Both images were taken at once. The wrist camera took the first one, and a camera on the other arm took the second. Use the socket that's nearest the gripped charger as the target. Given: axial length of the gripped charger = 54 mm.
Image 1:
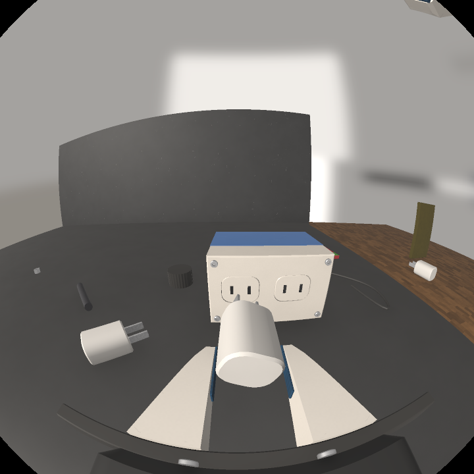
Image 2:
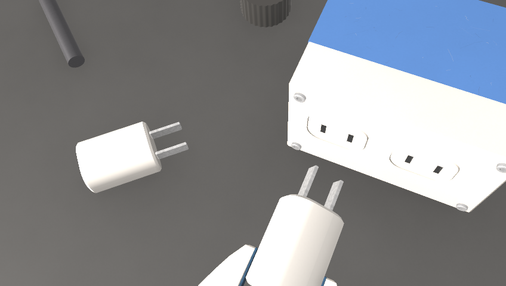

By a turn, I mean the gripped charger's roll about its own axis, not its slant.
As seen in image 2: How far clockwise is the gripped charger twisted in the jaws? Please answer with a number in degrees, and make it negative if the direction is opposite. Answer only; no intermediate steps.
25

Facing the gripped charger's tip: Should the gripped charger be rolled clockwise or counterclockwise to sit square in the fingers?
Clockwise

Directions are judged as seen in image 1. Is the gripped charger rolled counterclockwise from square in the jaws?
No
